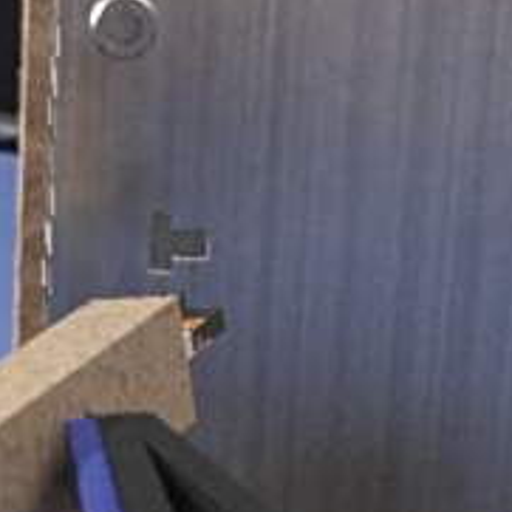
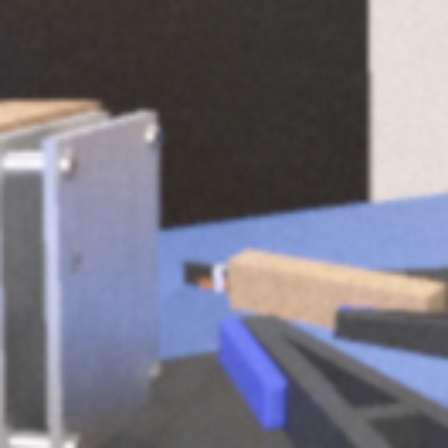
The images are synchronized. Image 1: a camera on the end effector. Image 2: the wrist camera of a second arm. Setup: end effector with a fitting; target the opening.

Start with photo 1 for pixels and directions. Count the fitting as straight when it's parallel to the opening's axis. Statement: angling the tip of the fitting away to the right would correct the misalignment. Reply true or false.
false

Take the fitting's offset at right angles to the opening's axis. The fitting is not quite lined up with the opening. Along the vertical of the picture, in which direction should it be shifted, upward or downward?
Upward

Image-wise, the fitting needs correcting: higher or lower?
Higher

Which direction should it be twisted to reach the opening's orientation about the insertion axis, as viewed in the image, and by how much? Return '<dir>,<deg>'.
clockwise,11

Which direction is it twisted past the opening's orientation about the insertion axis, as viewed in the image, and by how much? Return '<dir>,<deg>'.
counterclockwise,11

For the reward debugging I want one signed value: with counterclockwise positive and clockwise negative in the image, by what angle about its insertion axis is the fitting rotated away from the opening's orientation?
11°
